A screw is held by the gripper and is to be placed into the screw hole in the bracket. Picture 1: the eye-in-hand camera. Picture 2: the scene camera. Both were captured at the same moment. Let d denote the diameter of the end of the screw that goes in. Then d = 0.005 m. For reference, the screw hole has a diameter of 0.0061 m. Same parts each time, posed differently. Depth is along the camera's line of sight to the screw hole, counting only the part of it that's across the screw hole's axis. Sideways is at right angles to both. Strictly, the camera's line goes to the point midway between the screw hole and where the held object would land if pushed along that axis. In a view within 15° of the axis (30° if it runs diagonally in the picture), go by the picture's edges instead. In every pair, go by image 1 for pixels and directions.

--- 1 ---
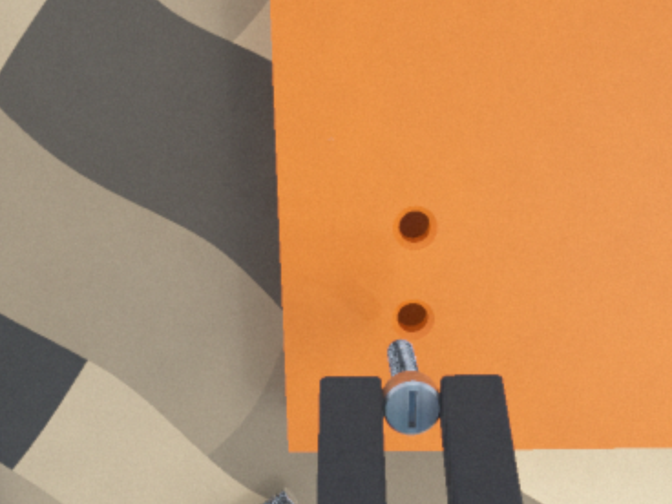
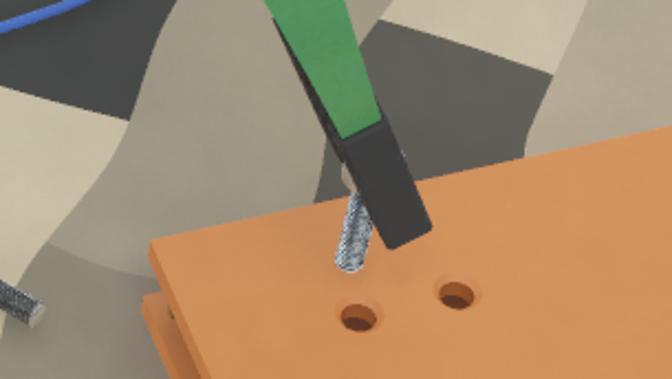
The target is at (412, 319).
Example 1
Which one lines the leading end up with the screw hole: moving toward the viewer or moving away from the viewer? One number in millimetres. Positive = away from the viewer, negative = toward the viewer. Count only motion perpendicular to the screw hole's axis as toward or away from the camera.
-2

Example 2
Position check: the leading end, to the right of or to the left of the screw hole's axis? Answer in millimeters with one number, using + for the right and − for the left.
-4

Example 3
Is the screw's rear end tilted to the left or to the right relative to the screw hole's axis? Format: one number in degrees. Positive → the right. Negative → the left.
1

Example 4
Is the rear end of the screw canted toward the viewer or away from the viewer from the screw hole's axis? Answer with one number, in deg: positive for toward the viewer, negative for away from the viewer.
1

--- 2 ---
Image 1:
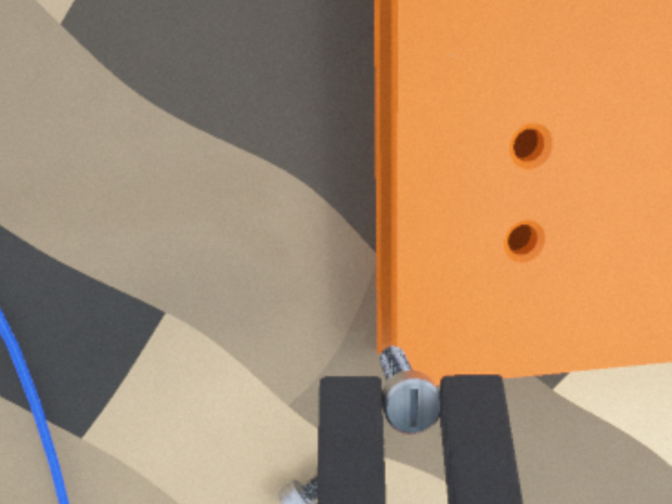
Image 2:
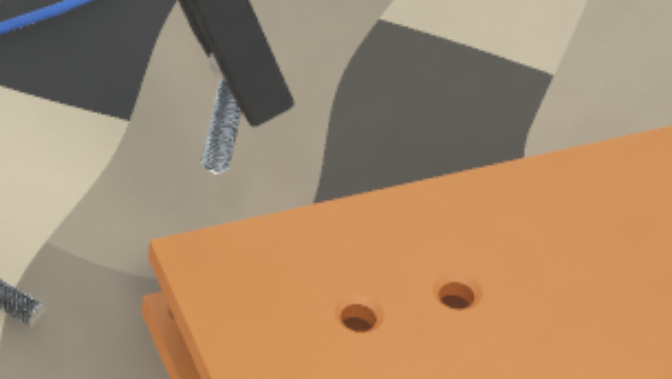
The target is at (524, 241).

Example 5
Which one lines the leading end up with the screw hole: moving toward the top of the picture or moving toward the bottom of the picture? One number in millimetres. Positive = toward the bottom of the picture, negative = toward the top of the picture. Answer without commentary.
-17

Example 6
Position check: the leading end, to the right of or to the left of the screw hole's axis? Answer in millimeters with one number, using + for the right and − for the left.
-29

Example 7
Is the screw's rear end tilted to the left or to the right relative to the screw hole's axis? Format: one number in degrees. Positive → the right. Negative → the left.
-5

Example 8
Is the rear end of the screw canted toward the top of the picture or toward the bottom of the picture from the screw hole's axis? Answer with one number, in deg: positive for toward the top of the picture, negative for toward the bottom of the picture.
6

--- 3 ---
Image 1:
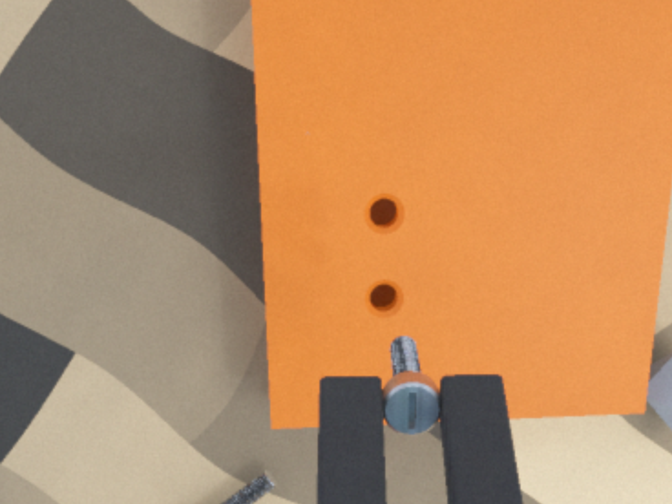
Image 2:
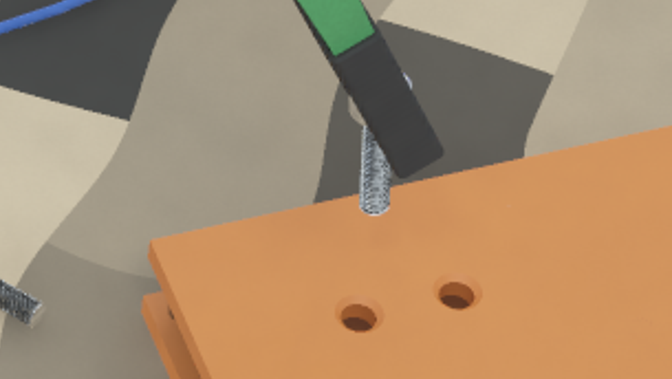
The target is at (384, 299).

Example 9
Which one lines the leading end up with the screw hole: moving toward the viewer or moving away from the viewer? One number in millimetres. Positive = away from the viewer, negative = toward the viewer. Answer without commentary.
-2

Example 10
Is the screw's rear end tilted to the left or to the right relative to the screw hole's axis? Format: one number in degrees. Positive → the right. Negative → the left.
-6

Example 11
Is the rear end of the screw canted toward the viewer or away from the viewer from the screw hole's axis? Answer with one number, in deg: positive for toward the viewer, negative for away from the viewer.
-2

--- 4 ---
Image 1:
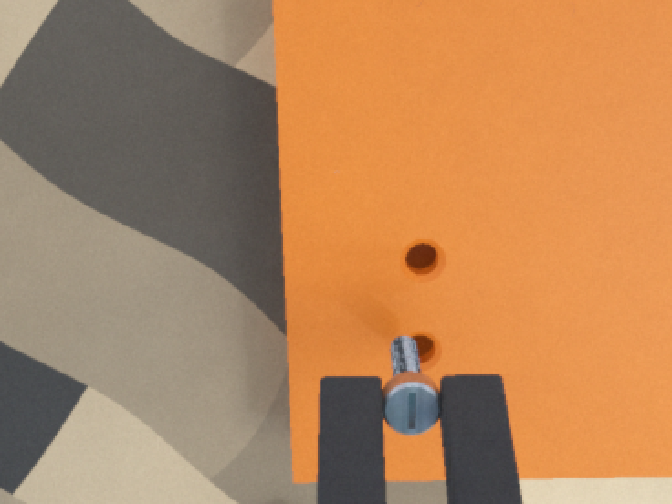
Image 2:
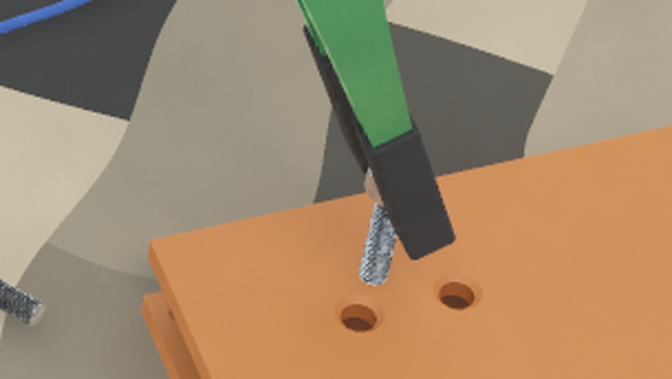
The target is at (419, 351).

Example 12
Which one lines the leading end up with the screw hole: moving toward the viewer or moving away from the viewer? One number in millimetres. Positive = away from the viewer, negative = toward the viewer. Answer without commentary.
4

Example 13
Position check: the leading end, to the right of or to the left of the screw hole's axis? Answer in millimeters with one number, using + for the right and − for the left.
-3

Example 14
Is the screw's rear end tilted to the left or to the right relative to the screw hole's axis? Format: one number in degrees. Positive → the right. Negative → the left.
-1

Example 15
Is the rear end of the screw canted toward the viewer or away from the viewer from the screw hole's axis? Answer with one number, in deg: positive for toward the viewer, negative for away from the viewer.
1

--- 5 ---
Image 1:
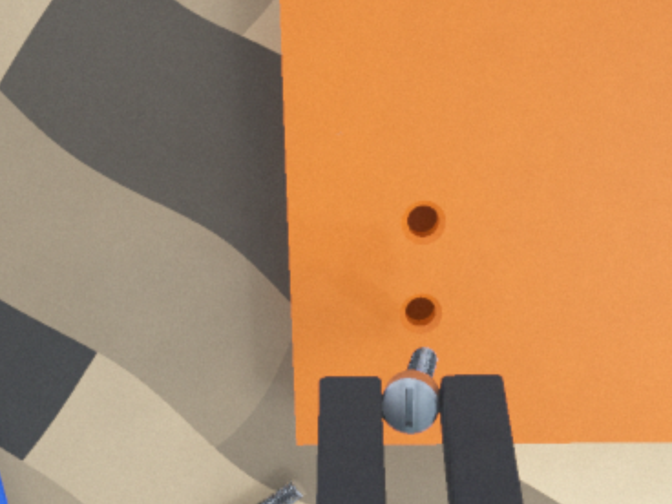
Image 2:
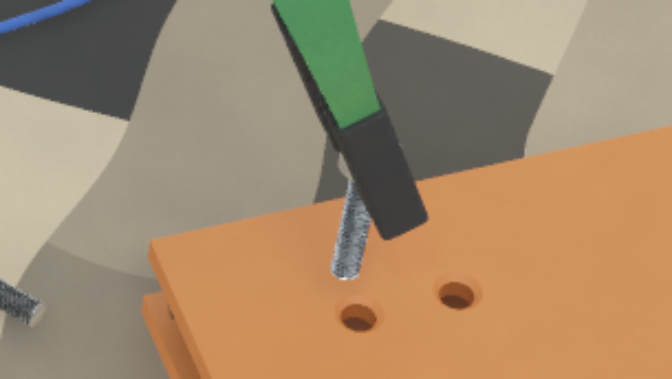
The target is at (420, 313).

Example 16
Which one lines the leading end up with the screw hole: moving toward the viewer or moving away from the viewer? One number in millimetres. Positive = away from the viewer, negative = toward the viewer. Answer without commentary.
-4

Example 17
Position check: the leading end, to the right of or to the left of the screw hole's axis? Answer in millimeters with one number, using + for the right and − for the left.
-1

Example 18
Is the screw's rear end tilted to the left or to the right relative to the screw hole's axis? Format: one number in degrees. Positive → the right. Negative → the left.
-8

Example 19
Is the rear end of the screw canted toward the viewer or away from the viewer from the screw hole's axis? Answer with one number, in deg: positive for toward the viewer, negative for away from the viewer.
8

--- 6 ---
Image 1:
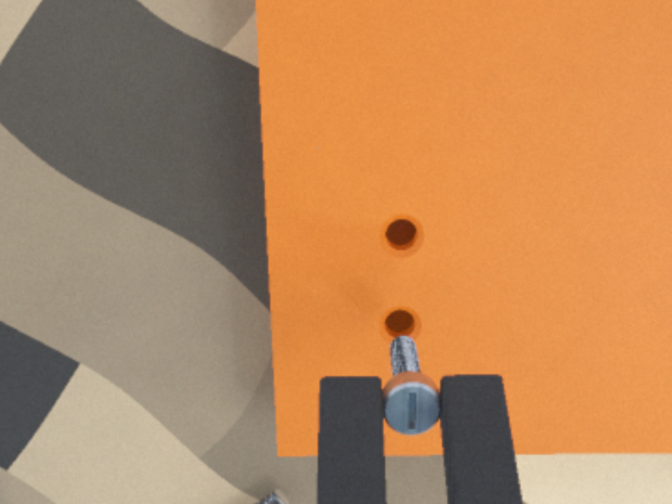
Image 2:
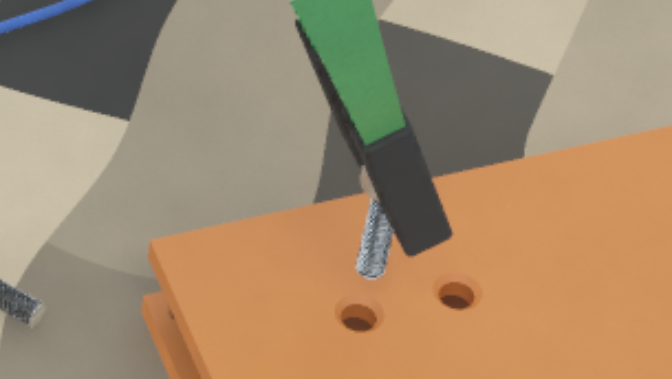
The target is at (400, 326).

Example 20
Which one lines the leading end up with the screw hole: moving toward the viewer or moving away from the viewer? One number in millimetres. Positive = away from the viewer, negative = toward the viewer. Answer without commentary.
0

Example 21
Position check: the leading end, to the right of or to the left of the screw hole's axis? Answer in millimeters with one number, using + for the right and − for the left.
0

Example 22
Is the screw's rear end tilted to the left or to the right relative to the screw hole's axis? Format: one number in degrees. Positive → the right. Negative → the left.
0

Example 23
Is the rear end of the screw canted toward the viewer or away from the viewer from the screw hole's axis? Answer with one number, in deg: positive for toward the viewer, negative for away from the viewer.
0
